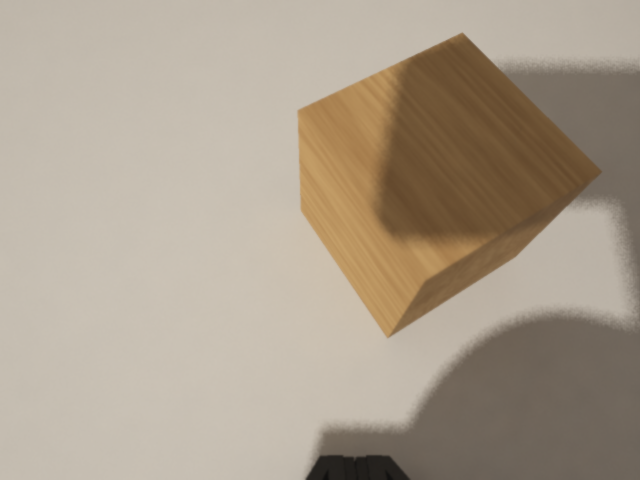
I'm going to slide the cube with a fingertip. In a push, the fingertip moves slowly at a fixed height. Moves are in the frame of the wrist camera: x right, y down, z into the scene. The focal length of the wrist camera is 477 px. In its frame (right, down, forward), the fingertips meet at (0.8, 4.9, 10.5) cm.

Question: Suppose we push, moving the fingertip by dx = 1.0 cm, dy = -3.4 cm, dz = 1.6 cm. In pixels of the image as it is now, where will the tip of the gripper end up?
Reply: (389, 301)

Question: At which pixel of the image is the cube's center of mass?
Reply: (422, 194)

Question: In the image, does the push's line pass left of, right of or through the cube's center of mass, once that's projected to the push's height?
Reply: Through it

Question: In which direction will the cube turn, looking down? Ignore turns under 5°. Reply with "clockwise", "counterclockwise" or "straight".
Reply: straight

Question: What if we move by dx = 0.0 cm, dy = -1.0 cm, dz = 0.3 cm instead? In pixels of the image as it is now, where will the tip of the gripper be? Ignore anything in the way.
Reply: (353, 411)

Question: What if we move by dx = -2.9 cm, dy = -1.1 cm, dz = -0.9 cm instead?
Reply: (214, 432)
